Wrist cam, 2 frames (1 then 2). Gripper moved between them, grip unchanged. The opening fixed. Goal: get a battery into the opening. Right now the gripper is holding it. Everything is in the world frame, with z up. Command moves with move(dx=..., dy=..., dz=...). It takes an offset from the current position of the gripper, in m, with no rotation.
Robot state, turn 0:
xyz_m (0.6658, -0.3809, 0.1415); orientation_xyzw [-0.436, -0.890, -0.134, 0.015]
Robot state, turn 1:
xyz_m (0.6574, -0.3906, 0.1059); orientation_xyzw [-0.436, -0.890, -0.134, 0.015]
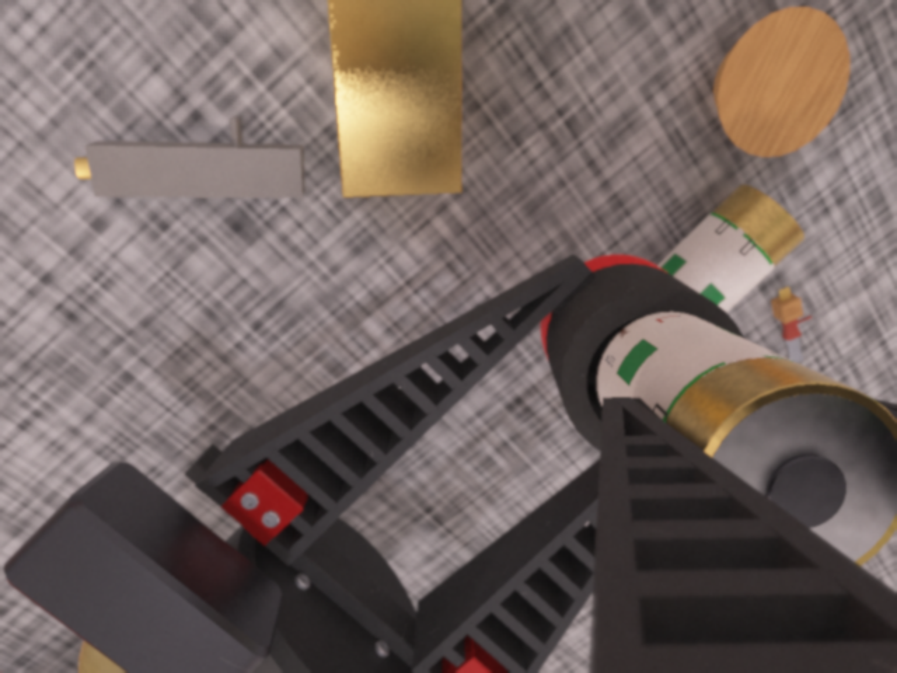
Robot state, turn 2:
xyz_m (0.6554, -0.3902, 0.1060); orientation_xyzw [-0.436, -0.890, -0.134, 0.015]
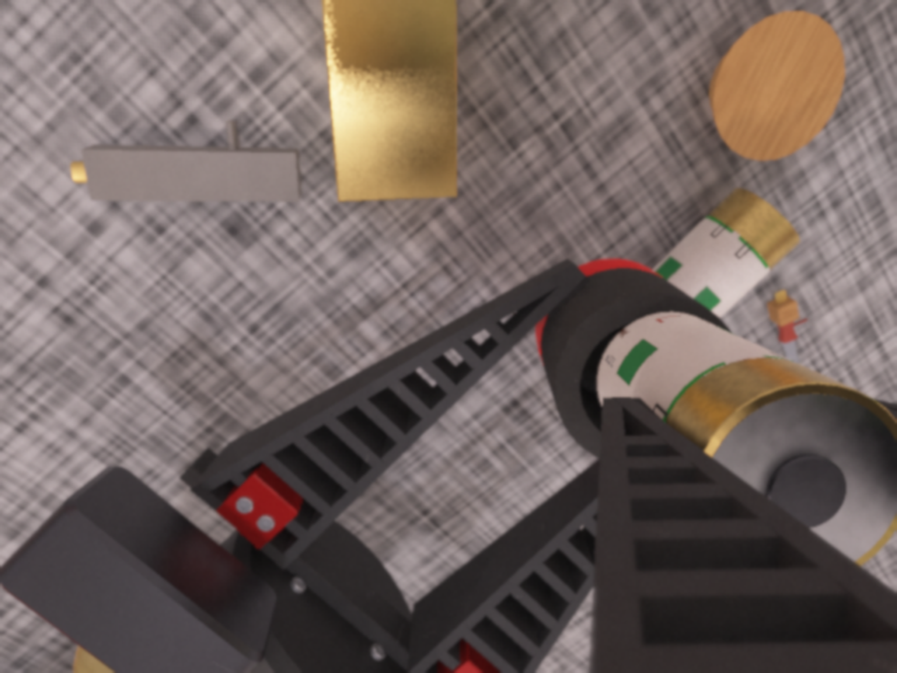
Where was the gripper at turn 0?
(0.6658, -0.3809, 0.1415)
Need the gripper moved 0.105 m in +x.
move(dx=0.1050, dy=0.0000, dz=0.0000)
